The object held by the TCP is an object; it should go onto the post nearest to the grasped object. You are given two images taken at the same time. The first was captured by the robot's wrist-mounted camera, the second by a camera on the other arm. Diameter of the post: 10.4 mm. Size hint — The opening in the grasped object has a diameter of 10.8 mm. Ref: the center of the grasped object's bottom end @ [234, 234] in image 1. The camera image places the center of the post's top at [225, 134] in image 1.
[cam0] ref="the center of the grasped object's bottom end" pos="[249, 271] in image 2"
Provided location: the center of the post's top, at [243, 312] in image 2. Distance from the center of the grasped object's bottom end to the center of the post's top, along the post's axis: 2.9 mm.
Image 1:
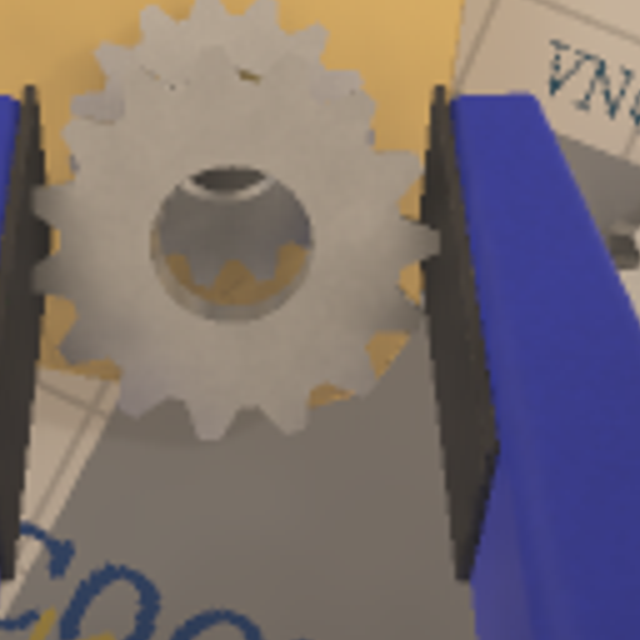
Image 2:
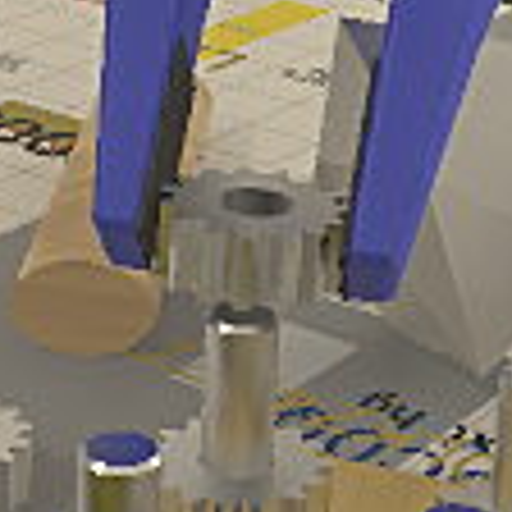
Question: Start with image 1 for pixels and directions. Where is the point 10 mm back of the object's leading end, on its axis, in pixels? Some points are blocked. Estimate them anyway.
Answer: [231, 244]
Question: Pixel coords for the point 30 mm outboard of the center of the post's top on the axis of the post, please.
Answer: [234, 128]
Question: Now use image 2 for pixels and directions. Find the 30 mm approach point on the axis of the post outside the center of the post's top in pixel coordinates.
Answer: [251, 107]
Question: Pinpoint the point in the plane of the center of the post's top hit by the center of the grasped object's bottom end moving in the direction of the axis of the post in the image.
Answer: [248, 290]
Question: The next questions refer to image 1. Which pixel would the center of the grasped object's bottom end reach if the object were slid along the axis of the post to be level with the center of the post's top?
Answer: [233, 232]
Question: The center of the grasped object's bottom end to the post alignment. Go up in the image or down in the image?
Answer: Up
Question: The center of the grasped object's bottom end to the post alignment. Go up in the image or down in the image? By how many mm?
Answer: Up, 8 mm
